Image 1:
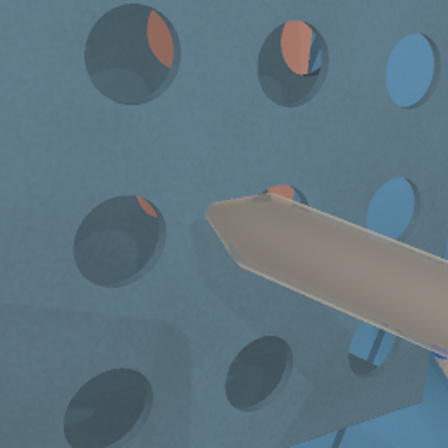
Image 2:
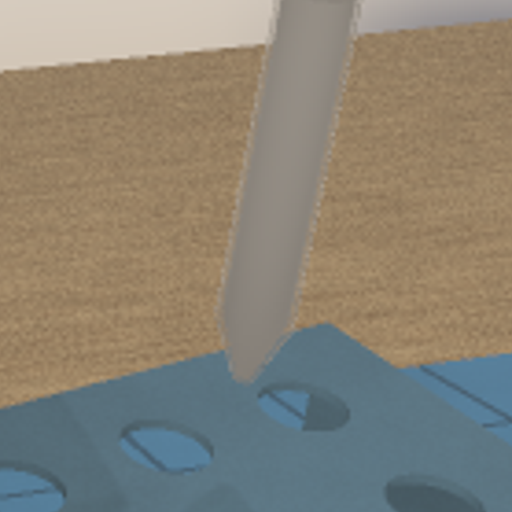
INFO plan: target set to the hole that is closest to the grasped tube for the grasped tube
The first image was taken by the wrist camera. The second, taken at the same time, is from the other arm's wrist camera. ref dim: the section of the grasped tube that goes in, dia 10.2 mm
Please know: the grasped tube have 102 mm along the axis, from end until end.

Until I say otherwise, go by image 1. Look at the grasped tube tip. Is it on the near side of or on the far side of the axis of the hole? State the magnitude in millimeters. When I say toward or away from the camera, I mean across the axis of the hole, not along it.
Far side, 0.9 mm
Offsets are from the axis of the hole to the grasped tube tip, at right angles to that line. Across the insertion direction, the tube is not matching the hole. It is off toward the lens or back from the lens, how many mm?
Back from the lens, 0.9 mm.
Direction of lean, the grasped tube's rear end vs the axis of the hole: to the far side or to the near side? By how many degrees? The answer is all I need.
Far side, 1 degree
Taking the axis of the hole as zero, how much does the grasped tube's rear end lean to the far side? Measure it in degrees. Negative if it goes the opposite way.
1
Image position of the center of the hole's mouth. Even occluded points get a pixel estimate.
(121, 241)
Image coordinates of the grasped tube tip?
(213, 211)
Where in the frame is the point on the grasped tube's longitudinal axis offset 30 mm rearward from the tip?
(385, 282)
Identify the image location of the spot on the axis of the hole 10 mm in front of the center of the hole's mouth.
(170, 264)
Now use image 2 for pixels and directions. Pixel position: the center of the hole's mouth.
(166, 445)
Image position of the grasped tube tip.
(242, 379)
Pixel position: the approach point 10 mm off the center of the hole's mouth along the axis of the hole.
(177, 382)
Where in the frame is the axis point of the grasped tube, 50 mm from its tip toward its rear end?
(311, 35)
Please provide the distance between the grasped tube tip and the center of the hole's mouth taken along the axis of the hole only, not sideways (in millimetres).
11.4 mm
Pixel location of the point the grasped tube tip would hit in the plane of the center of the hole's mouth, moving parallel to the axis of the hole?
(229, 451)
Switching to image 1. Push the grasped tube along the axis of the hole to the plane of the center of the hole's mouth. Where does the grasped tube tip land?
(158, 188)
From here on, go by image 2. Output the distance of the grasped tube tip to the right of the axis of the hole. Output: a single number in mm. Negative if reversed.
8.2
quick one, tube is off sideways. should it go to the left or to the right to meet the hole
to the left
